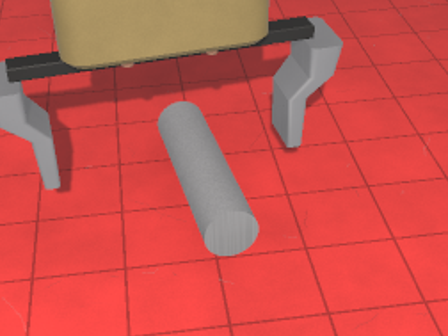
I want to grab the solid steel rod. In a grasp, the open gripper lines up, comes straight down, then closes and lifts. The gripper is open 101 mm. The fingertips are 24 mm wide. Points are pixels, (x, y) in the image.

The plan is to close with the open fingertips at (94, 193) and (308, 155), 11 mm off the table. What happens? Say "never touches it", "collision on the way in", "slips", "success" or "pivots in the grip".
success
